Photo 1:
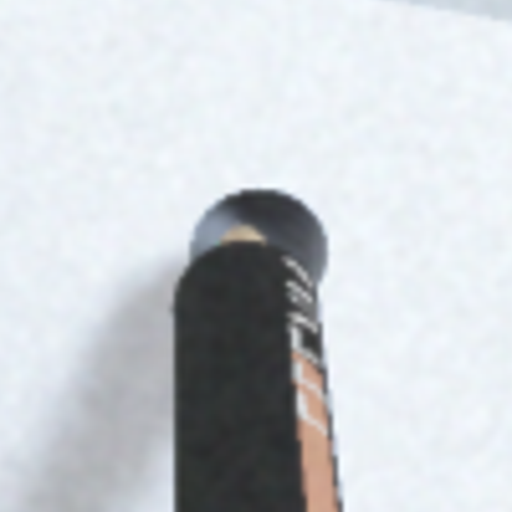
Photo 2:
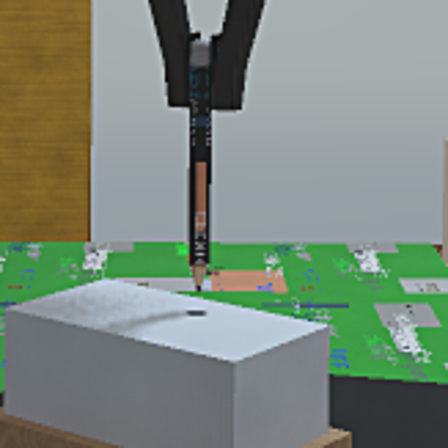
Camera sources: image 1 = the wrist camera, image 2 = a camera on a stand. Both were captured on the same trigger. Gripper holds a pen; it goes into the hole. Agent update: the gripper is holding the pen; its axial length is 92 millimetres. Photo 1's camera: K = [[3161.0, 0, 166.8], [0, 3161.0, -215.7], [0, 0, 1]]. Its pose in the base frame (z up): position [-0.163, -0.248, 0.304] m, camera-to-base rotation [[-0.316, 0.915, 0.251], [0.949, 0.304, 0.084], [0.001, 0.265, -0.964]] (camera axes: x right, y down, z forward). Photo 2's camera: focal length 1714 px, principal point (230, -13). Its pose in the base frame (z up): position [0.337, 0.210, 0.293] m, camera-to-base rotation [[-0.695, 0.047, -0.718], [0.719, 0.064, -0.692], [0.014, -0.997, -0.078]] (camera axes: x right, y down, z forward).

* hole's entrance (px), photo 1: (259, 253)
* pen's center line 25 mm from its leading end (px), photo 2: (199, 224)
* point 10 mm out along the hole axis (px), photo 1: (264, 324)
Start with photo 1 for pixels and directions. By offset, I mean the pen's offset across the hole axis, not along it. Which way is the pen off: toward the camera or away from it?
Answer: Toward the camera, 4.5 mm.
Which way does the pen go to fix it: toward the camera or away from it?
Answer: Away from the camera, 4.5 mm.
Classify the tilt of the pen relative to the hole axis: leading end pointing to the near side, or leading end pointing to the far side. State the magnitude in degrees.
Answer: 0 degrees
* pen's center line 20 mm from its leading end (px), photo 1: (250, 381)
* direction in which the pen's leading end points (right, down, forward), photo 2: [-0.01, 1.00, 0.08]
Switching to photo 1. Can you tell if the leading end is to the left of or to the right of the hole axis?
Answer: left
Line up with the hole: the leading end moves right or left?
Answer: right
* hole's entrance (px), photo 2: (195, 313)
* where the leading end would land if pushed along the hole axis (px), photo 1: (238, 184)
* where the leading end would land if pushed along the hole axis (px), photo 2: (198, 309)
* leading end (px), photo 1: (240, 226)
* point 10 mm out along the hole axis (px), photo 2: (196, 285)
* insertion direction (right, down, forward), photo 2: [-0.01, 1.00, 0.08]
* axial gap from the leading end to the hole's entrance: 6.3 mm
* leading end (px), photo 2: (198, 292)
